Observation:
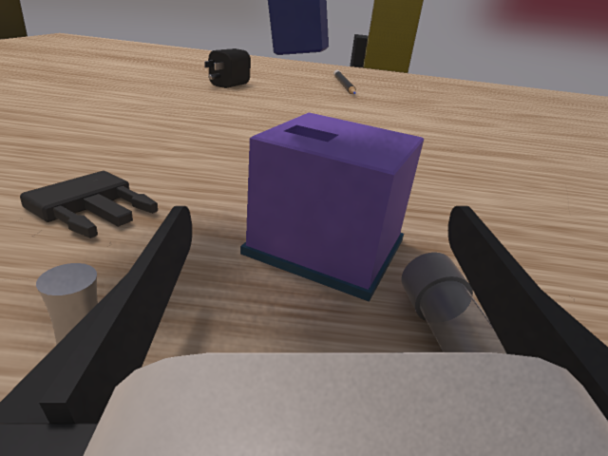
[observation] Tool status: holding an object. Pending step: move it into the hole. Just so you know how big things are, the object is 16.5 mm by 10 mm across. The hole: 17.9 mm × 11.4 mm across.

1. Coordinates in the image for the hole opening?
(311, 133)
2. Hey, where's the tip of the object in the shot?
(301, 52)
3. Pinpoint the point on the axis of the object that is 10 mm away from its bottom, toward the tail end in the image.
(299, 19)
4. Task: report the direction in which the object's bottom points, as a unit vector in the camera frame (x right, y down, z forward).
[0.09, 0.88, 0.46]
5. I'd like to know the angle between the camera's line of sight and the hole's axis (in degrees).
74°
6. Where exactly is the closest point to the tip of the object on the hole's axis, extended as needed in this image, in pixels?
(320, 54)
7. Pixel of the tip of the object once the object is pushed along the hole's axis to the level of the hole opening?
(294, 131)
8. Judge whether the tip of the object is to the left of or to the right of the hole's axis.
left
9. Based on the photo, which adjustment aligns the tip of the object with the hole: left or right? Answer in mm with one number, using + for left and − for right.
-6
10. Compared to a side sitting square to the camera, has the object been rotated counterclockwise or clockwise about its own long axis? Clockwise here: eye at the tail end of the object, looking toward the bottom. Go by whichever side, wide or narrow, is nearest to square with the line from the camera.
clockwise
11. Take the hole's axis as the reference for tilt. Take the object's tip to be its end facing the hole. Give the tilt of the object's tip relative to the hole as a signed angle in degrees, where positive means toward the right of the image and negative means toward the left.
+11°
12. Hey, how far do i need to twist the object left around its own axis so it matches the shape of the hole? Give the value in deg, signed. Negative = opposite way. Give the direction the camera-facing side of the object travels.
11
